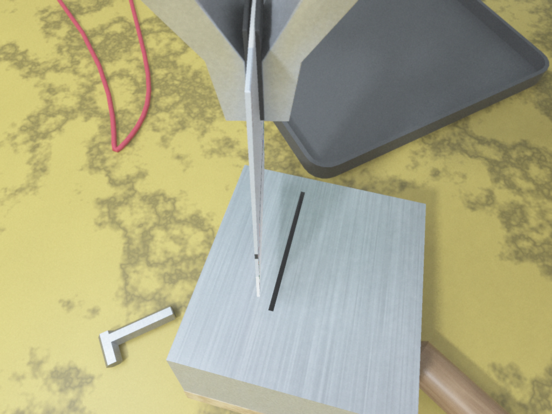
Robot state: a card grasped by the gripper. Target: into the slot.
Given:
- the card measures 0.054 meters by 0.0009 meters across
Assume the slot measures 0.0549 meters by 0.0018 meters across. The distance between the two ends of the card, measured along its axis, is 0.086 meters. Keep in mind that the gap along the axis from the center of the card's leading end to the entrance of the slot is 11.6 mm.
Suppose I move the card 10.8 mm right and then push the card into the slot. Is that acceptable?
Not yet. Swing the card's tail end 3.2° to the far side, pivoting on its leading end. Twist it 13.4° clockwise, as seen from its tail end. Then make that move, and push it straight in.

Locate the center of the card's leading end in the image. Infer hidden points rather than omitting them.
x=261, y=226

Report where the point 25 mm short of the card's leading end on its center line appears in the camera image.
x=260, y=185

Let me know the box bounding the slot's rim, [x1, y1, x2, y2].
[268, 192, 304, 310]

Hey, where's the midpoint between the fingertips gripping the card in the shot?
x=258, y=93

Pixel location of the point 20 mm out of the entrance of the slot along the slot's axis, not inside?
x=292, y=215

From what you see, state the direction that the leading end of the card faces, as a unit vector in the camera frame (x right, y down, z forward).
[-0.02, 0.55, 0.84]

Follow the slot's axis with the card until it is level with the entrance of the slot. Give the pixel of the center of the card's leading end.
x=260, y=242

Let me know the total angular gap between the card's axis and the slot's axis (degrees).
3.4°
